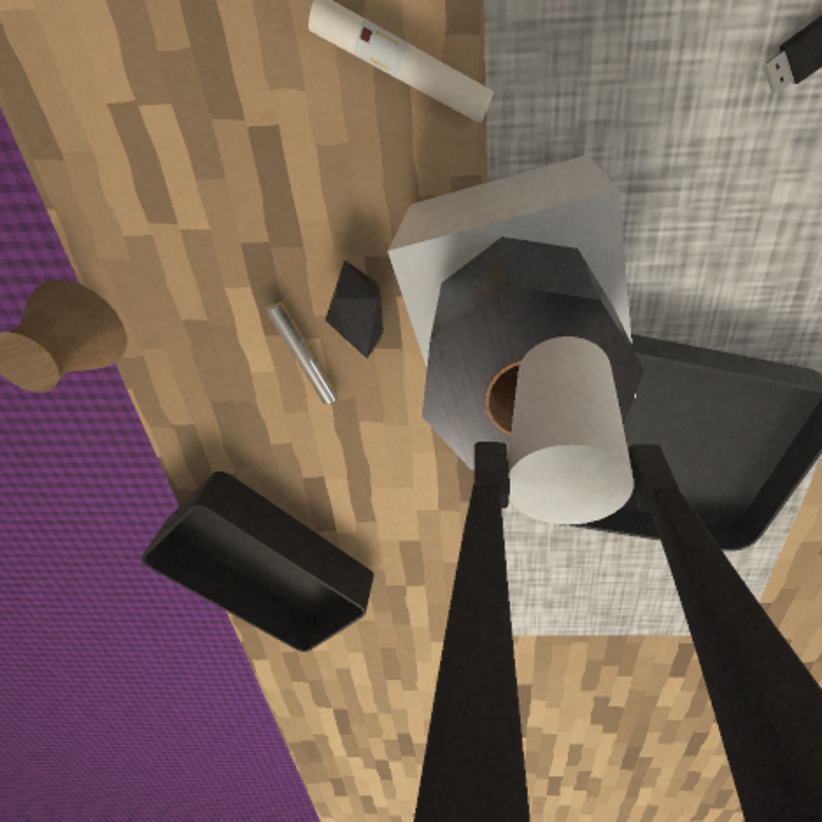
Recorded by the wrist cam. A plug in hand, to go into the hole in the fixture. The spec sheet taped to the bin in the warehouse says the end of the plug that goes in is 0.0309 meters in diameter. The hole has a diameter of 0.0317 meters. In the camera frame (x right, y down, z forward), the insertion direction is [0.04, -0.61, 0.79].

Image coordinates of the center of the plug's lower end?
x=564, y=374
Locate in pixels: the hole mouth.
x=531, y=401
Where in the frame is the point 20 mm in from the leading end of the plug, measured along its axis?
x=565, y=419
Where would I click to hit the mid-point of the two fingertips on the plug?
x=565, y=454
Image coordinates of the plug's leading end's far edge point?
x=569, y=408
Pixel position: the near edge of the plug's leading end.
x=558, y=337
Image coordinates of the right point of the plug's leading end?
x=611, y=368
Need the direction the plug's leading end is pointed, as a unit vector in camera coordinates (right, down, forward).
[0.09, -0.76, 0.65]
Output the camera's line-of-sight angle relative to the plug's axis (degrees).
39
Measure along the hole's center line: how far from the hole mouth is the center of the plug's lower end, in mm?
22.7 mm
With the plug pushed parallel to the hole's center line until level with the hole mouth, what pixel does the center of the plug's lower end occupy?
x=556, y=343
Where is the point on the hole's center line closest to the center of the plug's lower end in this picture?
x=535, y=435
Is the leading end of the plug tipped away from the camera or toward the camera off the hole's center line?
toward
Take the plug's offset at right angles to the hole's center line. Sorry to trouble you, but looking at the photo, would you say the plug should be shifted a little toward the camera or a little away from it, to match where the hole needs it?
away
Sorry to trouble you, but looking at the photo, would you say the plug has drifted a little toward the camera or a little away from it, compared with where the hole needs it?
toward
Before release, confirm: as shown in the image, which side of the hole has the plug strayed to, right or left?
Right
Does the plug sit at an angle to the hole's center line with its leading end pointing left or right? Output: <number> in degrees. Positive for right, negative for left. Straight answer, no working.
6
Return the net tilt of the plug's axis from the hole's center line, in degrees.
12
